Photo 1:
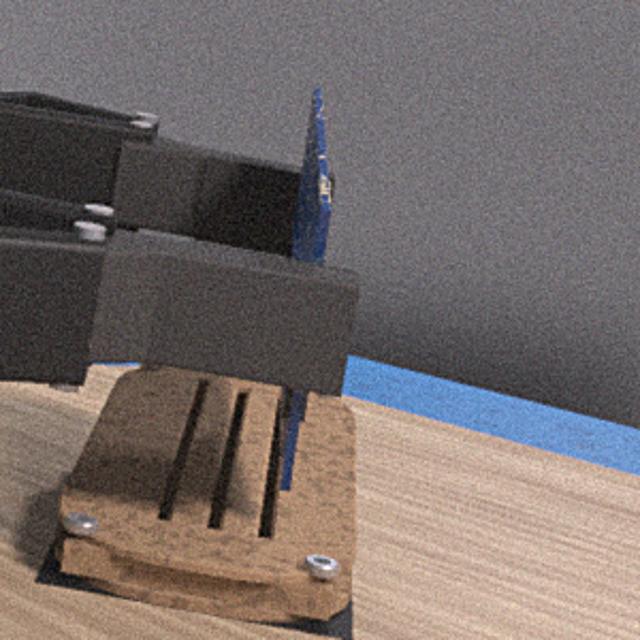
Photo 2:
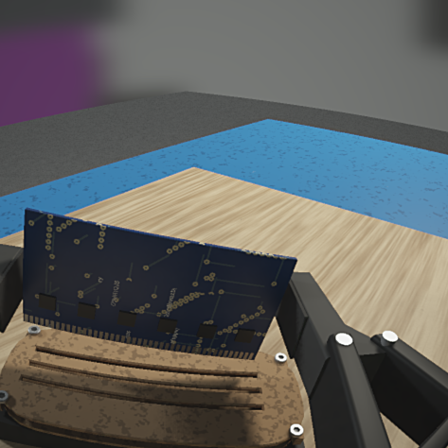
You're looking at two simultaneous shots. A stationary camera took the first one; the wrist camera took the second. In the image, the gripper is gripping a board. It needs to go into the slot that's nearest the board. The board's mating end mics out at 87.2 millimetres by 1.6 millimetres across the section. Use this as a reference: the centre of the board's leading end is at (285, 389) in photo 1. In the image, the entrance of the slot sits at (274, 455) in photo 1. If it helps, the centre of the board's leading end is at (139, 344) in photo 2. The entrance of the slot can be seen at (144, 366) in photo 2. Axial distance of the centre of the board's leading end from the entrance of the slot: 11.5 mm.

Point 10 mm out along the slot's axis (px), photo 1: (281, 401)
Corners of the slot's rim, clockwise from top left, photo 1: (278, 393), (288, 394), (270, 534), (257, 532)
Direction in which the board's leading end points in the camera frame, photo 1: [-0.10, 0.97, 0.20]
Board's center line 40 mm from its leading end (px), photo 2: (160, 255)
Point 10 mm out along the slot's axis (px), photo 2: (146, 349)
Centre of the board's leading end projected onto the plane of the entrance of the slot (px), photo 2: (138, 365)
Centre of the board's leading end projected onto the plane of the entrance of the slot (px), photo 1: (277, 451)

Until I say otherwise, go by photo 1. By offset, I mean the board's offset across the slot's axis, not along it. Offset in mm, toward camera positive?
-2.5 mm

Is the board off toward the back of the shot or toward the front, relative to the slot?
Toward the back

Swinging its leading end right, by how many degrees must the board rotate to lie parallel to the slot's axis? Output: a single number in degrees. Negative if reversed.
1

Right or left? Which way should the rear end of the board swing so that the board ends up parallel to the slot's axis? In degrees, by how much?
Left, 1 deg

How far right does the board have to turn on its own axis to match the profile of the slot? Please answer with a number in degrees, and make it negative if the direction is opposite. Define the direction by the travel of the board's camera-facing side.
-3

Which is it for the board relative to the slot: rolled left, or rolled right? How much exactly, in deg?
Right, 3 deg

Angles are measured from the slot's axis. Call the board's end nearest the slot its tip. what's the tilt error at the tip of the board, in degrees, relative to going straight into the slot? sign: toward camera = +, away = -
-6°

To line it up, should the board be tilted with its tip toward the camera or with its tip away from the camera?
Tilt it 6° with its tip toward the camera.
